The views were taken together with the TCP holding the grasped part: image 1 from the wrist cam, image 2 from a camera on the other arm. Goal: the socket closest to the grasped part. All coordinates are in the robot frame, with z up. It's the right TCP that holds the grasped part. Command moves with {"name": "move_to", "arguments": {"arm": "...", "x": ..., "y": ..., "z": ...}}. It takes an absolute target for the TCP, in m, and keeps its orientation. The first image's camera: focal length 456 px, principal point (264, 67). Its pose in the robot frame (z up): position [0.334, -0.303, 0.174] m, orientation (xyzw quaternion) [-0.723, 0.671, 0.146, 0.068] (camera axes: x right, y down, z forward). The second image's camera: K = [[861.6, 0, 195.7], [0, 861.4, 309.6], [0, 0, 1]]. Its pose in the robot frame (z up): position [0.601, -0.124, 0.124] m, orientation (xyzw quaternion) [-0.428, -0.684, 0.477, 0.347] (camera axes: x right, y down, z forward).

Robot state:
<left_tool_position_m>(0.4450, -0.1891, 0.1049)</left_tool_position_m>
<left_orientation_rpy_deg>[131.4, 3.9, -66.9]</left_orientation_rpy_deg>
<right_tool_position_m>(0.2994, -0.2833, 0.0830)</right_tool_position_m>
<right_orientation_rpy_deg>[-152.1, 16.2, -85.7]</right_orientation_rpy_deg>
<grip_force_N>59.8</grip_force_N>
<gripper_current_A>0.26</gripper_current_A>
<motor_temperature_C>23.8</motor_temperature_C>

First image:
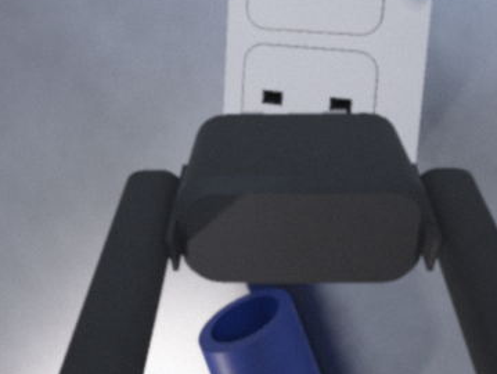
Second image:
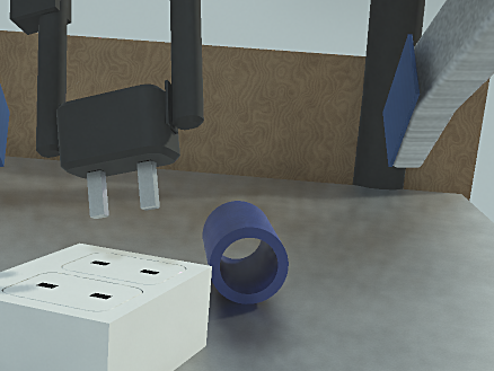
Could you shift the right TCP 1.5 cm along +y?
{"name": "move_to", "arguments": {"arm": "right", "x": 0.2994, "y": -0.2683, "z": 0.0830}}
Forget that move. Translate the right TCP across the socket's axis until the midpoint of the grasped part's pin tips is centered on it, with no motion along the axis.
{"name": "move_to", "arguments": {"arm": "right", "x": 0.2998, "y": -0.2821, "z": 0.0830}}
